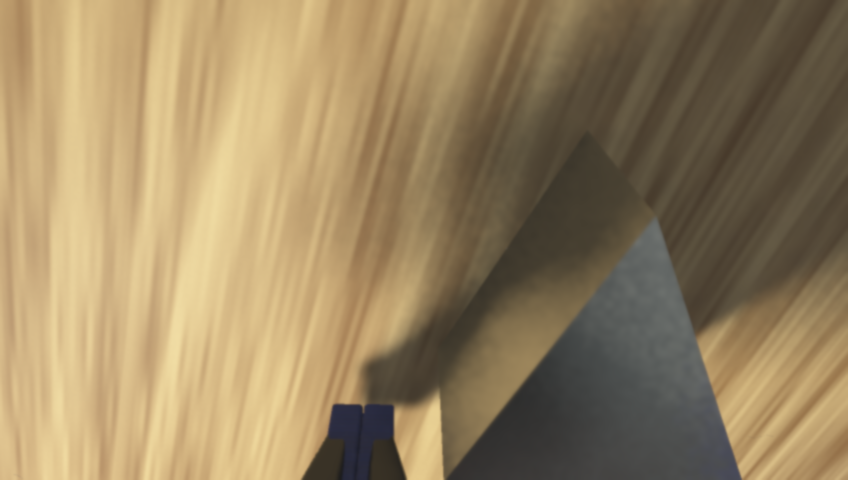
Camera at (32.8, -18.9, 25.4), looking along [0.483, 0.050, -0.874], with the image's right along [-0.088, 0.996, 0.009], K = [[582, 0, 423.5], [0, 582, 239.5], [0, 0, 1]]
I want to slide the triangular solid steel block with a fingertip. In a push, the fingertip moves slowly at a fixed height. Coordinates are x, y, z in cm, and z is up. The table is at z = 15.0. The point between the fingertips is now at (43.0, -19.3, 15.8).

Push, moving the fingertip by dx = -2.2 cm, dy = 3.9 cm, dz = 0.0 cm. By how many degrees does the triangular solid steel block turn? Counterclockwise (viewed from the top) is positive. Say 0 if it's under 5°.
0
